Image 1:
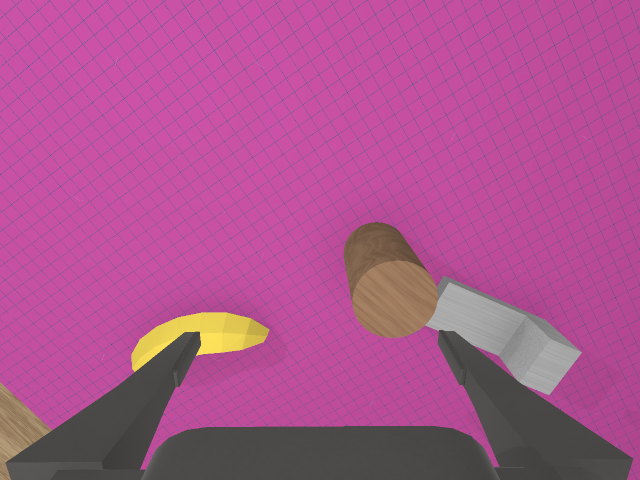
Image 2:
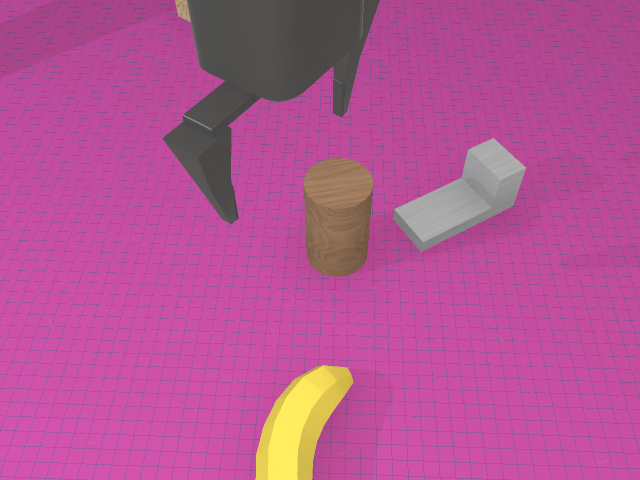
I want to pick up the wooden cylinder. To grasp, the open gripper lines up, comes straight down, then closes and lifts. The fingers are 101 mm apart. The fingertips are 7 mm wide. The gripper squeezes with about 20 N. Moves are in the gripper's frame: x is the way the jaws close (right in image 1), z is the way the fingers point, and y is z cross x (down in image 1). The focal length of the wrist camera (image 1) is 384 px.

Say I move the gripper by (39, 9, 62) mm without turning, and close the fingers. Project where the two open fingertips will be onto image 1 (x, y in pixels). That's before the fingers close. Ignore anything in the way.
(300, 292) and (472, 291)

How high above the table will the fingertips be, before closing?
65 mm

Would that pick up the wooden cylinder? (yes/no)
yes
